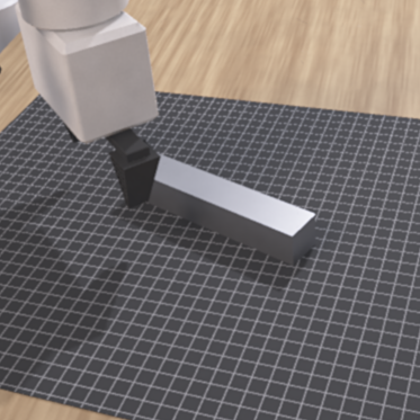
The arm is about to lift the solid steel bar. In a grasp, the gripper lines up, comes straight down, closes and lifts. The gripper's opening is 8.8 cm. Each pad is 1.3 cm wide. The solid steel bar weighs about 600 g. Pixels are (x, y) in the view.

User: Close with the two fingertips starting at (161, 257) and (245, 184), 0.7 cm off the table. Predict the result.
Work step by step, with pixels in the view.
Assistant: Way in: clear.
The fingers overlap it by 1.6 cm from their tips.
Width at the pads: 2.4 cm
Once gripped, the pads press on it head-on.
Weight: about 600 g
Center of mass: (217, 204), 0.1 cm horizontally from the middle of where it's gripped
The pads can hold that.
Answer: It's held firmly, and lifts cleanly.
